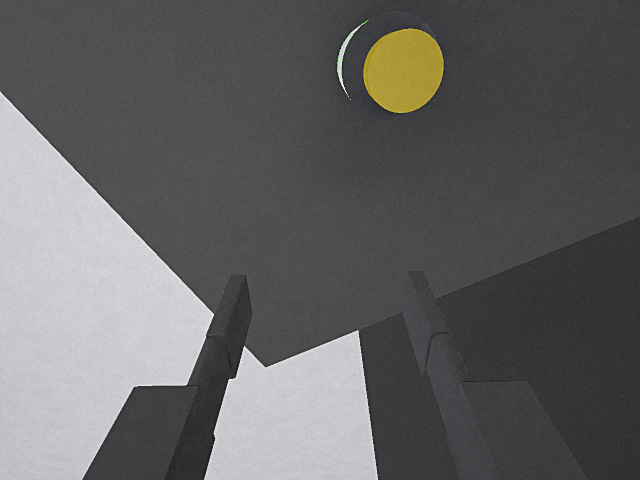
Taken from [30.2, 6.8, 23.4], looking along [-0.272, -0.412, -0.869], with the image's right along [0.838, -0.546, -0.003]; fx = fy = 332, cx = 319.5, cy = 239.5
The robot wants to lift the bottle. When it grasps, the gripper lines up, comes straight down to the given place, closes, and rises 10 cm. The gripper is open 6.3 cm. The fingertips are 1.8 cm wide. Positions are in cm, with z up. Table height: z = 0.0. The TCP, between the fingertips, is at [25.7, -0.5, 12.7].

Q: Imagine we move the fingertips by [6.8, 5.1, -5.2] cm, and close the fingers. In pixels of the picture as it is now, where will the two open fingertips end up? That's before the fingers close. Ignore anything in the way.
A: [321, 70] and [469, 65]

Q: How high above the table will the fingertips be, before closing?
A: 7.5 cm

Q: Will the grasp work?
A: Yes.
